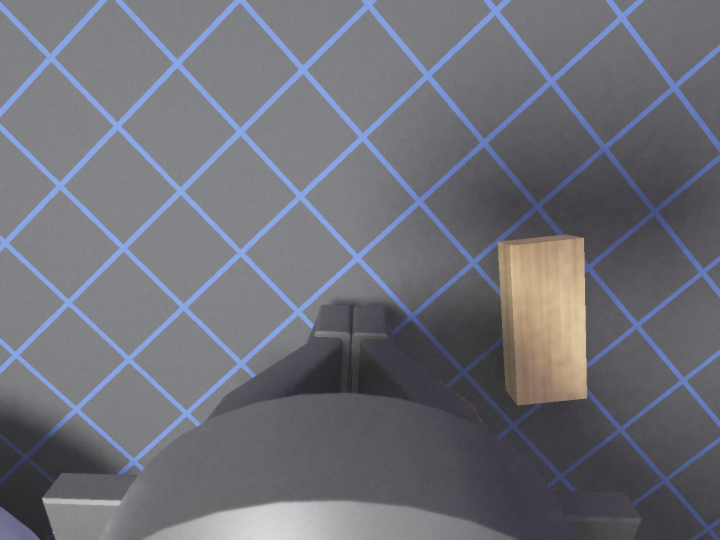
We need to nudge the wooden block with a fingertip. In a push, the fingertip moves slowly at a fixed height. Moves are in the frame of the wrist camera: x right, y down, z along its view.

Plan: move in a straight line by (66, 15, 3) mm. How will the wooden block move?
It slides, and turns counterclockwise by about 50° (seen from above).

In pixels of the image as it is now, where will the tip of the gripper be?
(559, 386)

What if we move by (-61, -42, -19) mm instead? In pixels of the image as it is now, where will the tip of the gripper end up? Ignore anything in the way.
(122, 196)

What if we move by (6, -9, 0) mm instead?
(369, 310)
